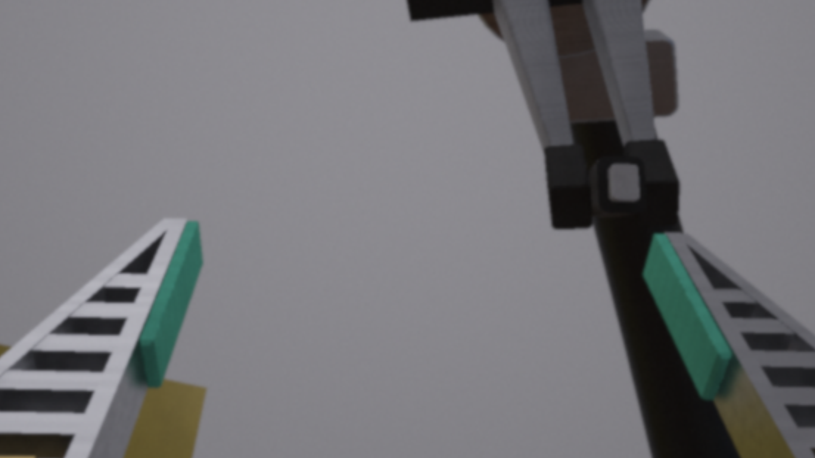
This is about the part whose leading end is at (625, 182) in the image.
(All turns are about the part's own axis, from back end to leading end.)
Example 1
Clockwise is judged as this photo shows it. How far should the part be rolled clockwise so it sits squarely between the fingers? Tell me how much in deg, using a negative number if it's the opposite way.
-4

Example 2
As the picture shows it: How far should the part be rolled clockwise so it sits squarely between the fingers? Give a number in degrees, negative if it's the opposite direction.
-4
